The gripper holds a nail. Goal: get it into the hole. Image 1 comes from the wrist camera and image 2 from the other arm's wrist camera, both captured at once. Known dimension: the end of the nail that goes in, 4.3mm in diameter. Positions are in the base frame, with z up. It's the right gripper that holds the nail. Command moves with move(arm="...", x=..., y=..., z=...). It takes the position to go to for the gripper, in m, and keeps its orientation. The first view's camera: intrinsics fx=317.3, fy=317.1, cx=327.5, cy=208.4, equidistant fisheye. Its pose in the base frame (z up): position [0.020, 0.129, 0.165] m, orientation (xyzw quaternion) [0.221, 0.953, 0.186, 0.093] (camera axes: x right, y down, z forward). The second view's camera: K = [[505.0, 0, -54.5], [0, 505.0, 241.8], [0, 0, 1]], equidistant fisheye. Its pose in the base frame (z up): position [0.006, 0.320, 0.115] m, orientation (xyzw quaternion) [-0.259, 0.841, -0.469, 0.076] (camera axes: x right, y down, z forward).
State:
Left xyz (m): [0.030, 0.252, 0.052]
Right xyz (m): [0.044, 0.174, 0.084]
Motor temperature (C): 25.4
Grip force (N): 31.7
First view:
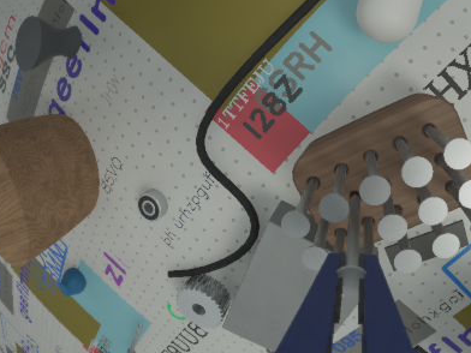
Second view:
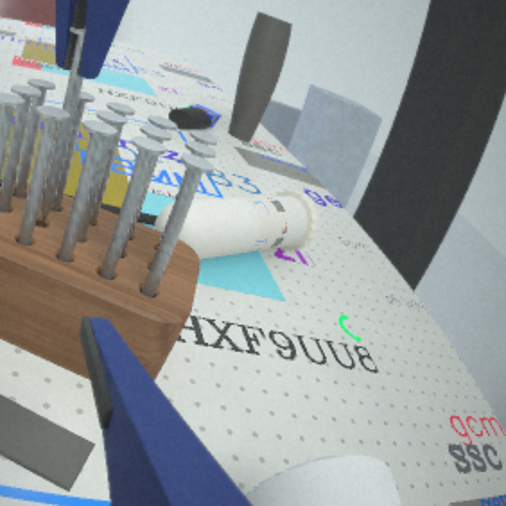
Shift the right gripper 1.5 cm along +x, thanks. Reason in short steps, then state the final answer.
Now at [0.044, 0.174, 0.084]
Move by [0.015, 0.000, 0.000]
x: 0.044 + 0.015 = 0.059
y: 0.174 + 0.000 = 0.174
z: 0.084 + 0.000 = 0.084
Final answer: move(arm="right", x=0.059, y=0.174, z=0.084)

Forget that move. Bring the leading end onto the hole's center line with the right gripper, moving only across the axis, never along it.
move(arm="right", x=0.045, y=0.175, z=0.084)
